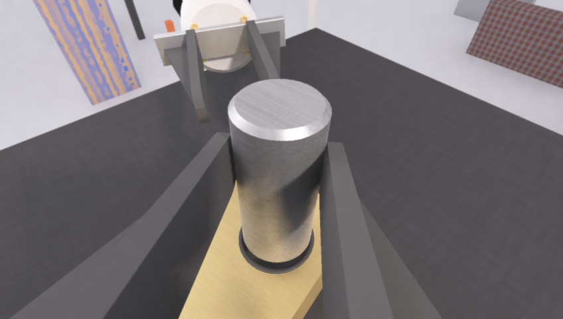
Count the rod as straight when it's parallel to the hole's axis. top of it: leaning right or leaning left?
right

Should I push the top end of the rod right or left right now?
Left

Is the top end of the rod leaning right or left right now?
Right

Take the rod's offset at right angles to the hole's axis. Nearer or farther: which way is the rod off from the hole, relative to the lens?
Nearer

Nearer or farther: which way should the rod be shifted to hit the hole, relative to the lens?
Farther

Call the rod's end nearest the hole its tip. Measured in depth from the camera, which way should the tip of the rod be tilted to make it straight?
Away from the camera

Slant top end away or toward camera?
toward
